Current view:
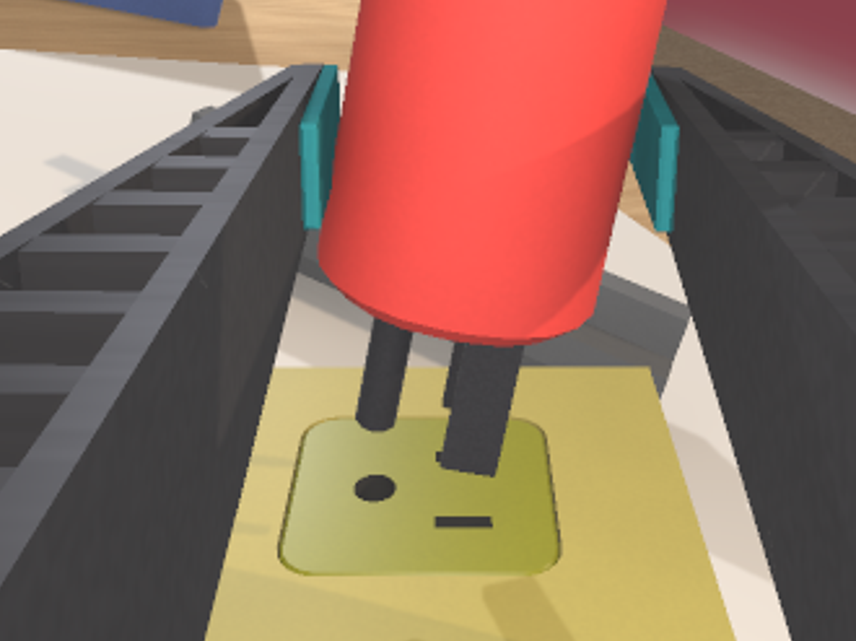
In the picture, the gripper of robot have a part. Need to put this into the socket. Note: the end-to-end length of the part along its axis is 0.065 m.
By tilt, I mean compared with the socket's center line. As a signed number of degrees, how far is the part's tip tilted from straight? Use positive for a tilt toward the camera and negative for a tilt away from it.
+2°
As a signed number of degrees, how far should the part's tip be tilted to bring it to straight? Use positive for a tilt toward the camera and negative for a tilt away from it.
-2°
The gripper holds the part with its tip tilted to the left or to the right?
The tip is tilted to the left.
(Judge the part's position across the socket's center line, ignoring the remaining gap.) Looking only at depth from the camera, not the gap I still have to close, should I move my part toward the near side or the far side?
Toward the far side.
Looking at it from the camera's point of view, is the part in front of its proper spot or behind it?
front
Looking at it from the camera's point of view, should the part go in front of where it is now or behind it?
behind
